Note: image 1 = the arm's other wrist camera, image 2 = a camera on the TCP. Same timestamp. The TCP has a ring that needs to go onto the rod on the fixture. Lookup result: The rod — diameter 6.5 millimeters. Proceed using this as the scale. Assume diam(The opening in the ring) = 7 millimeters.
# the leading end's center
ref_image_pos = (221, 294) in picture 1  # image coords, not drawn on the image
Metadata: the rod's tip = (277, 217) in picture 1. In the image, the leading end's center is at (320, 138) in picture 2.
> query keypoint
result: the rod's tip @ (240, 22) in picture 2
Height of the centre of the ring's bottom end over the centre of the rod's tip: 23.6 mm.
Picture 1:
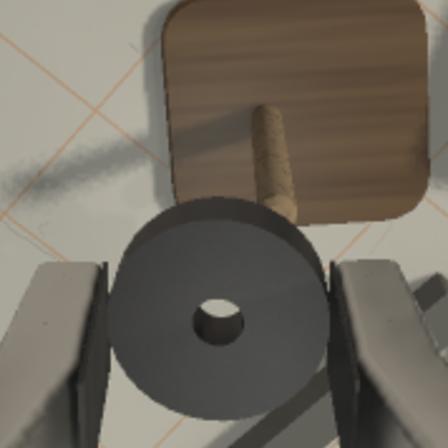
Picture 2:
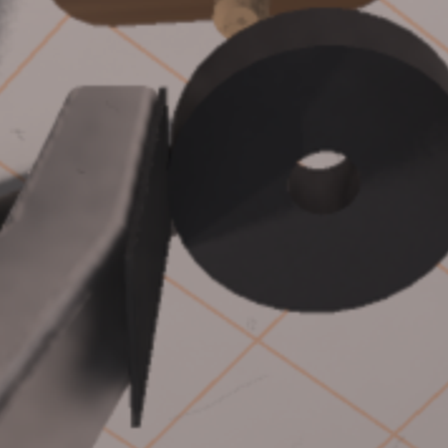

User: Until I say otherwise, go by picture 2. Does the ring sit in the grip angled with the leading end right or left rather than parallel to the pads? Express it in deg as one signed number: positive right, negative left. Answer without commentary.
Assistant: -3.4
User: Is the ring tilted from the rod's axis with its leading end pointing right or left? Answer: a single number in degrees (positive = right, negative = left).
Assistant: -3.4
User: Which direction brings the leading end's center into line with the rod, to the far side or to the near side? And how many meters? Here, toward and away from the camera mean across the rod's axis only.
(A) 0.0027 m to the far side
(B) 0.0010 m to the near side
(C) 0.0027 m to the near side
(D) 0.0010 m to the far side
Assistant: D
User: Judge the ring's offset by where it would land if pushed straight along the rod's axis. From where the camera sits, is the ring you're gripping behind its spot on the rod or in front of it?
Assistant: In front
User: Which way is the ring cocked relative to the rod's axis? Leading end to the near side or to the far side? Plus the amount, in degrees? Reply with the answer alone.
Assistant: far side, 0.3°
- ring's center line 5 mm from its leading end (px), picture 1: (219, 313)
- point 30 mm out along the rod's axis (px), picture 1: (289, 315)
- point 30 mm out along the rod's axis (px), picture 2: (223, 181)
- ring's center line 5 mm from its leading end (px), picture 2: (323, 168)
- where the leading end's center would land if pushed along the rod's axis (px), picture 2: (320, 19)
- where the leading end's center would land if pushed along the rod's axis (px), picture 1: (221, 220)
